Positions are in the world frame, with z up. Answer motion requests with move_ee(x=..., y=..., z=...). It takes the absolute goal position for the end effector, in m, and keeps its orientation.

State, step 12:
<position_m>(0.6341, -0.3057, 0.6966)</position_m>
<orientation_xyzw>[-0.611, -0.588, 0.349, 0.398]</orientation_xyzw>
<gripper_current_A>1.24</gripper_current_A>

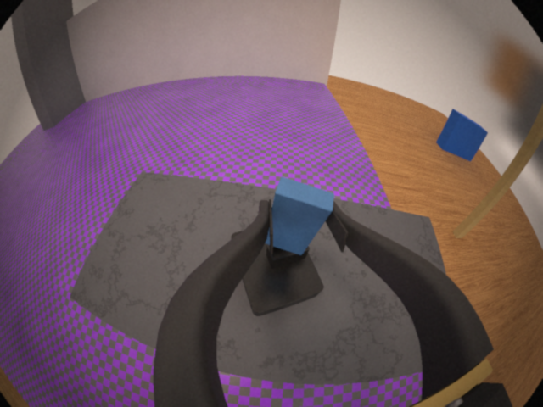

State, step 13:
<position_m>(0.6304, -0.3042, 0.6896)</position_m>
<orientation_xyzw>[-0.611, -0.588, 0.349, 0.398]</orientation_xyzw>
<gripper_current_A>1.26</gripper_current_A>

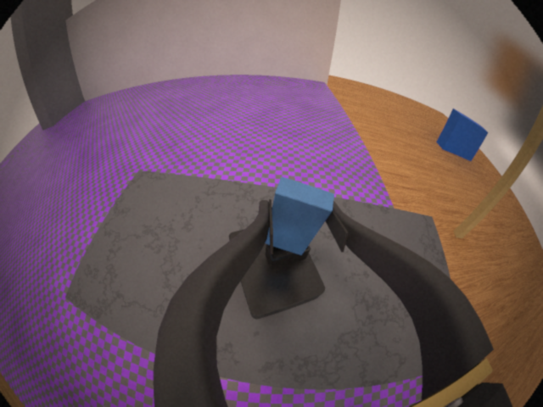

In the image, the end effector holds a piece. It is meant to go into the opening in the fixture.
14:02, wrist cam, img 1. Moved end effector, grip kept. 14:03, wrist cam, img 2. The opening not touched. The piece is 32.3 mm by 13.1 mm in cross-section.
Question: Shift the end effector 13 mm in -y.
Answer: move_ee(x=0.6304, y=-0.3172, z=0.6896)
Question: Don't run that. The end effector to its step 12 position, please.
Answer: move_ee(x=0.6341, y=-0.3057, z=0.6966)
